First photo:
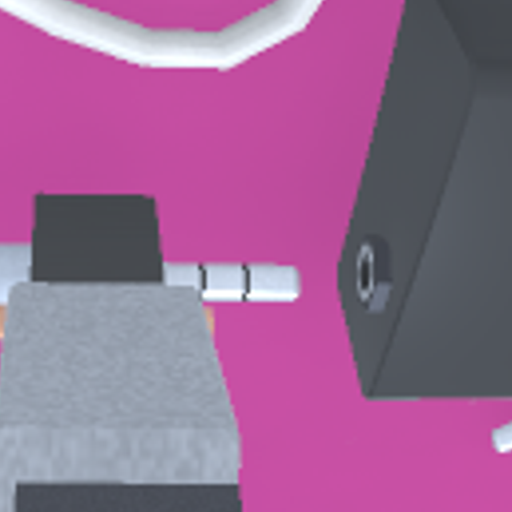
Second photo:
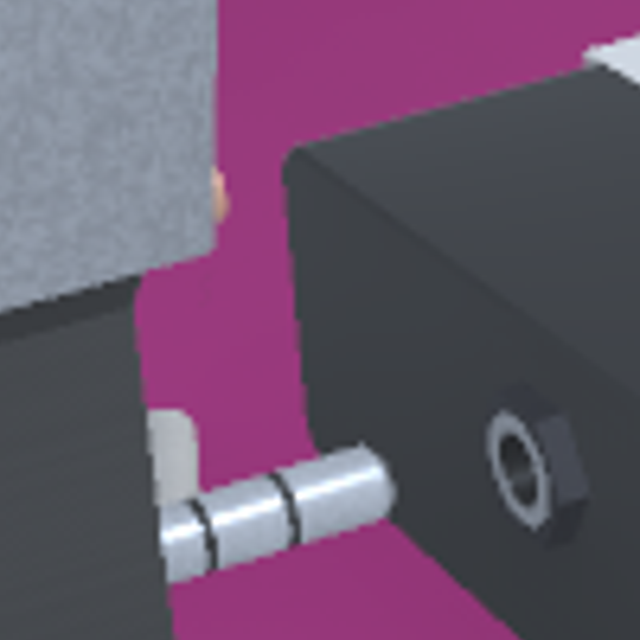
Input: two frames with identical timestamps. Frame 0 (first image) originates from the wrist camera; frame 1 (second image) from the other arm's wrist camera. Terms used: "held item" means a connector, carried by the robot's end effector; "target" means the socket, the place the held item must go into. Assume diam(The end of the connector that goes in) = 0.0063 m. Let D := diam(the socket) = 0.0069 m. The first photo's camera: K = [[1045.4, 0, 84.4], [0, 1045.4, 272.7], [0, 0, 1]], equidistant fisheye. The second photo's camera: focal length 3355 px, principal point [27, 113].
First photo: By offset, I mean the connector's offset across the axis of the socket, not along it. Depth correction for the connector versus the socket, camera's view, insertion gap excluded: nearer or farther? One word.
farther

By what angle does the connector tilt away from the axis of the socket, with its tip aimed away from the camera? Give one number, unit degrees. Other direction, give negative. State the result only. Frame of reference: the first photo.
0

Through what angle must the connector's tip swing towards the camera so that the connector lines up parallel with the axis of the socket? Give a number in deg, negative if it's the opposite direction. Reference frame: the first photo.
0

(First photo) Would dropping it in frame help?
No
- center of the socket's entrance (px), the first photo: [365, 272]
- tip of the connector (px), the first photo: [297, 283]
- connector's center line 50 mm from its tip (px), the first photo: [6, 278]
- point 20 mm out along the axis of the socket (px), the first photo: [255, 270]
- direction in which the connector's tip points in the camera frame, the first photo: [1.00, 0.02, 0.02]
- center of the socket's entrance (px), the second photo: [518, 469]
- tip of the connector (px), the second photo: [380, 479]
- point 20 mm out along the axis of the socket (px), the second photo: [308, 535]
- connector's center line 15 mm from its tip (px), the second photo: [218, 528]
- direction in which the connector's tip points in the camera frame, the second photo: [0.92, -0.24, 0.30]
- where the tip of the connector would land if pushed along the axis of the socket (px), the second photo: [516, 437]
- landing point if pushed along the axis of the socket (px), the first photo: [368, 284]

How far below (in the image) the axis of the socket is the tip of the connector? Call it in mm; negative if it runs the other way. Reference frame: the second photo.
-2.6

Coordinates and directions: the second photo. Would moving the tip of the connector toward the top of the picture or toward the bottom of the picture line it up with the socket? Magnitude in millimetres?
down, 2.6 mm
